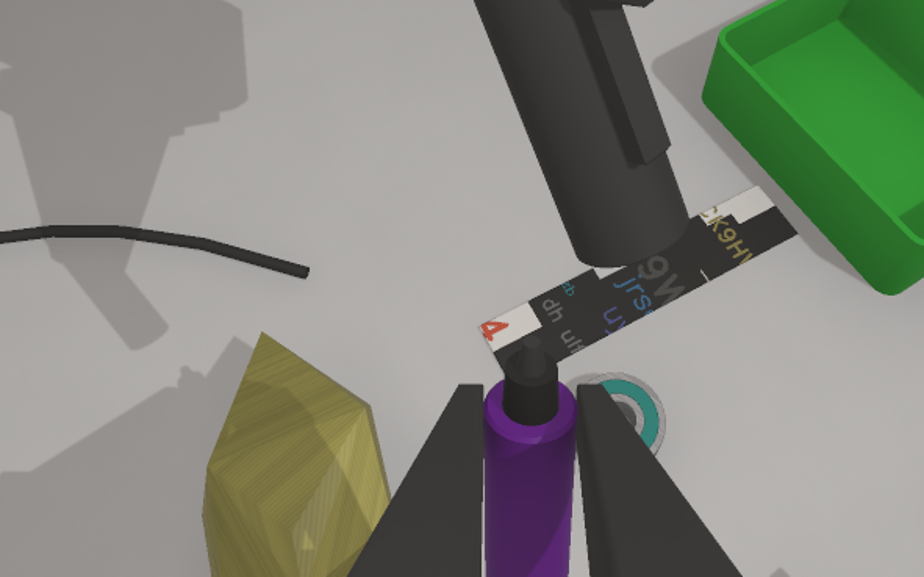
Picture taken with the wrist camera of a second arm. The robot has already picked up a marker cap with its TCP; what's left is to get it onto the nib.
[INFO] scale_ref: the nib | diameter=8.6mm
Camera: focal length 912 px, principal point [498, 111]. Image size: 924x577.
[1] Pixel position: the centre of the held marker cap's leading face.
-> [632, 236]
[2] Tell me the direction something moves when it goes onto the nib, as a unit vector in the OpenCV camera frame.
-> [0.00, 0.89, 0.46]
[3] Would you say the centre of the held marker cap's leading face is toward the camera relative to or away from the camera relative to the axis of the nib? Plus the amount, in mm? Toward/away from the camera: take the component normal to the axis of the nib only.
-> 18.4 mm toward
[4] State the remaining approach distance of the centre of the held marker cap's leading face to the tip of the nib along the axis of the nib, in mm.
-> 32.4 mm
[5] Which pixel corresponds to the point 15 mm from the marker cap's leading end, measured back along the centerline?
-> [585, 112]
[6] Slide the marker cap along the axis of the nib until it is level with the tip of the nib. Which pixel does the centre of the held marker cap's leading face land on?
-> [614, 449]
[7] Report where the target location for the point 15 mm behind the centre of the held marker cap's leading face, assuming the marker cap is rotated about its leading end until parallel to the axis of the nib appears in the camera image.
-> [642, 113]
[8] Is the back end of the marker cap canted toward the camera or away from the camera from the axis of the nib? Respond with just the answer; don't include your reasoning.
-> Away
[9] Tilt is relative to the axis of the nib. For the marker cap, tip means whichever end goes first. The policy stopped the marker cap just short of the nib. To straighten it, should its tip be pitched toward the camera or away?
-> Its tip should be pitched away from the camera.
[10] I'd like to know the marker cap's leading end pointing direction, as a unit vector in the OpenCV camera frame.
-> [0.36, 0.89, 0.27]
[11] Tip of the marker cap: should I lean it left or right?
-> Left.
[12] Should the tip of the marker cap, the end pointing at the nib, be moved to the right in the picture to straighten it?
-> No
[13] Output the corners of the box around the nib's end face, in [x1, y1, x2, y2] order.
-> [523, 335, 540, 347]
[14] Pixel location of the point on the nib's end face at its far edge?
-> [532, 335]
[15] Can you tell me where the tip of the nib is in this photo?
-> [531, 341]
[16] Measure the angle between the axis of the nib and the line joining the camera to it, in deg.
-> 48.2
